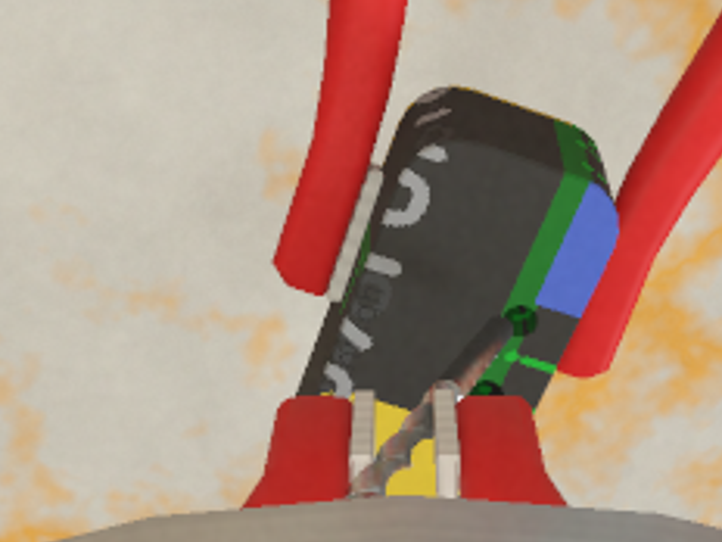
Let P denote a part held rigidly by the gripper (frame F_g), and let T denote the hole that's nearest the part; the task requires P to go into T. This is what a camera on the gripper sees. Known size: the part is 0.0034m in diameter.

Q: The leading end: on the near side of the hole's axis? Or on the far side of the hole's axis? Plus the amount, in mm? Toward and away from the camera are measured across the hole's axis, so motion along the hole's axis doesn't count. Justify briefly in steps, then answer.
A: Leading end at [500, 328], hole at [519, 321]
Gap along the axis ≈ 3.8 mm
Pushed straight in, it lands at [498, 313]
Its miss has a component of 11.3 px to the near side
Scale that way ≈ 7.25 px/mm
Offset = 11.3 / 7.25 = 1.6 mm
Final answer: 1.6 mm to the near side
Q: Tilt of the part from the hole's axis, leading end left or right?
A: Right
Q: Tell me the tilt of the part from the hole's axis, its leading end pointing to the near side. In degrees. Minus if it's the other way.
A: -16
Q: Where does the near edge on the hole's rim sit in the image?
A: [517, 306]
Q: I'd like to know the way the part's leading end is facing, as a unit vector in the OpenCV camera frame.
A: [0.27, -0.32, 0.91]
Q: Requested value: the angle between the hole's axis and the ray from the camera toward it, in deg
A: 29
